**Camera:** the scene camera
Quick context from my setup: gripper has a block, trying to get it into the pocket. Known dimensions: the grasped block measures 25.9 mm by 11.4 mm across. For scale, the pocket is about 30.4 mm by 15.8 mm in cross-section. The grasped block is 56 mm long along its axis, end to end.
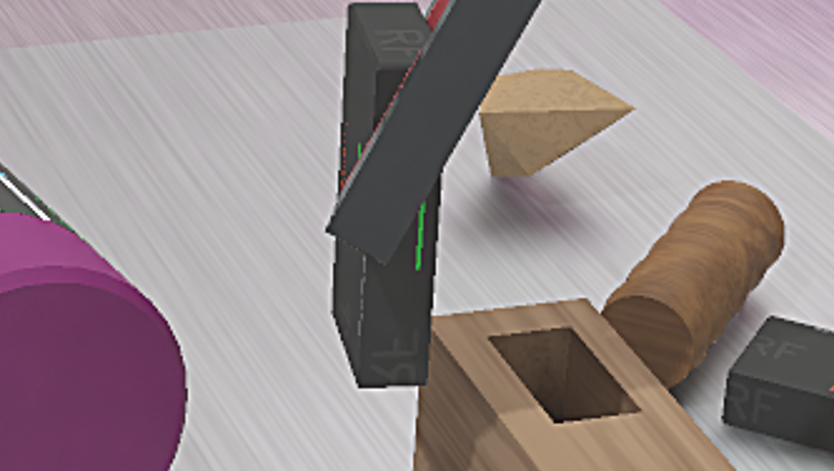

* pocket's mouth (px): (563, 373)
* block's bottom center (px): (377, 350)
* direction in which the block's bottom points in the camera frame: [-0.06, 0.87, 0.48]
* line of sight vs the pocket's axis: 61 degrees
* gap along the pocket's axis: 5 mm
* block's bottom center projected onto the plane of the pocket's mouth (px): (376, 377)
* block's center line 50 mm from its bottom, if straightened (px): (395, 69)
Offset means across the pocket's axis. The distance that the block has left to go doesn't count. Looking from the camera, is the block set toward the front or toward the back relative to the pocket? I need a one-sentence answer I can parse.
It is set toward the front.
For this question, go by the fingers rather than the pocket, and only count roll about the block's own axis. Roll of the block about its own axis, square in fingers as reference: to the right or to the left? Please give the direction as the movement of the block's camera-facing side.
right
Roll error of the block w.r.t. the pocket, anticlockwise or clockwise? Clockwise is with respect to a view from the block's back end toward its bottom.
clockwise
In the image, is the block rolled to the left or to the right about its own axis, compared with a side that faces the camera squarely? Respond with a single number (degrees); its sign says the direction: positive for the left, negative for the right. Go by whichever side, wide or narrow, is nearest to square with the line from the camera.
-12
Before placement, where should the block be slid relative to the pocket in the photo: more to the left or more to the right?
It should be slid more to the right.
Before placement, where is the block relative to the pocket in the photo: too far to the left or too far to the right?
It's too far to the left.
